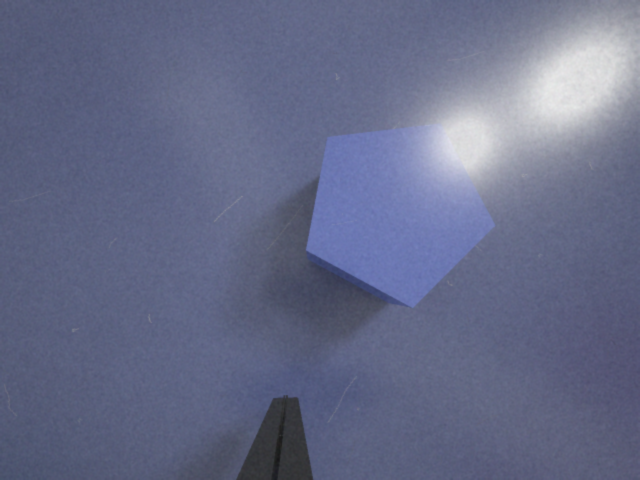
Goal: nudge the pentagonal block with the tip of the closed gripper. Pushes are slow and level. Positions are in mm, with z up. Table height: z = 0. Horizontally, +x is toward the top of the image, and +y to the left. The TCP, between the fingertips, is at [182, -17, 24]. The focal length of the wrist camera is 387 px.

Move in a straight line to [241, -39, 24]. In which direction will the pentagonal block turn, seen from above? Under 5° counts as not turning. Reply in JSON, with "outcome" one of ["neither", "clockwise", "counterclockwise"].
{"outcome": "clockwise"}
